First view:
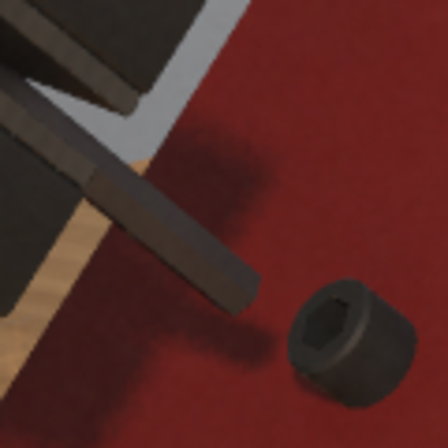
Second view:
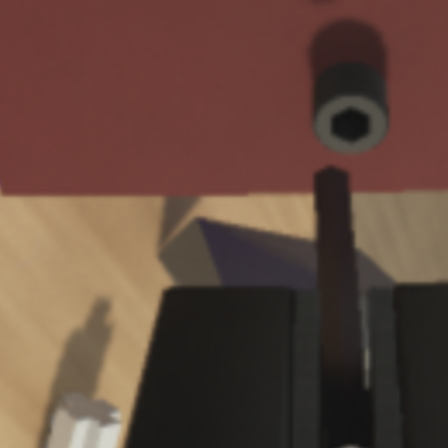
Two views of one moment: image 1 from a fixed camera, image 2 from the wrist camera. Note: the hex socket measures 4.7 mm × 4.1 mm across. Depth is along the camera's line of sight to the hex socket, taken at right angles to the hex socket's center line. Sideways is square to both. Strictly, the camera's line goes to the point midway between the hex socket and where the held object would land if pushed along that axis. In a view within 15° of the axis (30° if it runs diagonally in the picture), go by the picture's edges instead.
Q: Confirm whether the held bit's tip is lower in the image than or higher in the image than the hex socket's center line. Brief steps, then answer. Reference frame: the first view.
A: Tip at [242, 295], hex socket at [325, 323]
Gap along the axis ≈ 8.0 mm
Pushed straight in, it lands at [314, 349]
Its miss has a component of 27.4 px down in the image
Scale that way ≈ 13.71 px/mm
Offset = 27.4 / 13.71 = 2.0 mm
So: lower
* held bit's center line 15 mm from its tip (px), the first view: [104, 181]
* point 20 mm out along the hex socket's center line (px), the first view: [142, 182]
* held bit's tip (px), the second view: [331, 179]
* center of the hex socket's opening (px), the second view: [350, 125]
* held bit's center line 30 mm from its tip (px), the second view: [347, 420]
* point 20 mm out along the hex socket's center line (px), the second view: [356, 258]
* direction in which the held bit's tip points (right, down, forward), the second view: [-0.06, -0.51, 0.86]
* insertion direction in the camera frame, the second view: [-0.03, -0.52, 0.85]
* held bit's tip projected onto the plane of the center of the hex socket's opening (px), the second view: [330, 130]
